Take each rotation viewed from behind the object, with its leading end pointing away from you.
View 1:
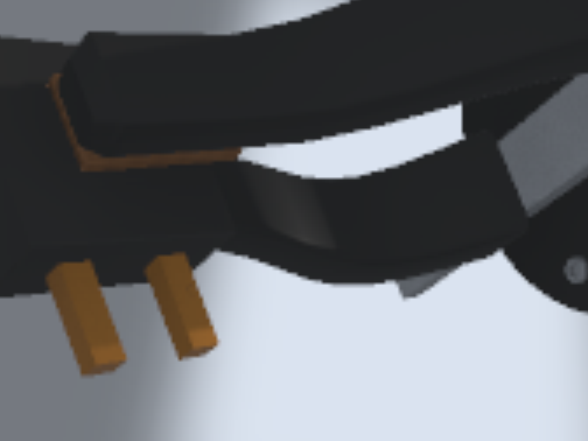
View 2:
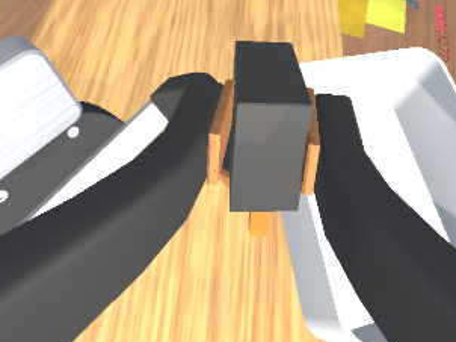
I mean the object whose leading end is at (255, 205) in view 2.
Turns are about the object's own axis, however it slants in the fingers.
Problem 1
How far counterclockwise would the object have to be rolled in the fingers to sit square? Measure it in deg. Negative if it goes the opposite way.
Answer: -8.5
